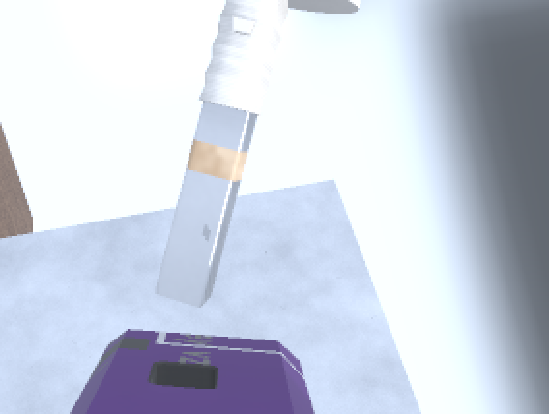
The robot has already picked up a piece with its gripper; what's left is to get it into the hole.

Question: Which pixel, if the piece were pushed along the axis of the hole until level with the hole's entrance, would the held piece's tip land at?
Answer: [180, 359]
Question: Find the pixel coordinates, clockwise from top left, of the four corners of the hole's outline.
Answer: [156, 360], [216, 365], [214, 389], [149, 383]
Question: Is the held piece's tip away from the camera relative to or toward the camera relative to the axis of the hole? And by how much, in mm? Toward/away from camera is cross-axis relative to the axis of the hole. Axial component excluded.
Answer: away, 5 mm
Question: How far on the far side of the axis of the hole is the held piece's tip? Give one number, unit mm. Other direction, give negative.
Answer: 5
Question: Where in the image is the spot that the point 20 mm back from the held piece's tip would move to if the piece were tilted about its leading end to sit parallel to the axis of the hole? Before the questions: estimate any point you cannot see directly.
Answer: [191, 70]
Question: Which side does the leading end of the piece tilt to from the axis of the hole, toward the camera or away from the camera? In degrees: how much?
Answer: 0 degrees
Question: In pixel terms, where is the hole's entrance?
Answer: [184, 374]
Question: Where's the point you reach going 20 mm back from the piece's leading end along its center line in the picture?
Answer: [239, 77]
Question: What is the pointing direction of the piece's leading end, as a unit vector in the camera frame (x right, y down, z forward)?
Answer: [-0.24, 0.97, 0.03]
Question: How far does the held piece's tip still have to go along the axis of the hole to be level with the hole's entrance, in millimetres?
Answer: 6 mm
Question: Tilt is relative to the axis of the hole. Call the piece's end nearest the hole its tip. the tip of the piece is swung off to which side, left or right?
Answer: left
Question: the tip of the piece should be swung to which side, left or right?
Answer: right
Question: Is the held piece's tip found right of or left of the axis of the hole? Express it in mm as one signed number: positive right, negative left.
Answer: 0
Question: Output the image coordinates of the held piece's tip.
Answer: [183, 295]
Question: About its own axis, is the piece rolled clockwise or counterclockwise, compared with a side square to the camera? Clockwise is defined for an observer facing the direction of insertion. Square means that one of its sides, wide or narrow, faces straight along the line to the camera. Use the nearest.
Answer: clockwise
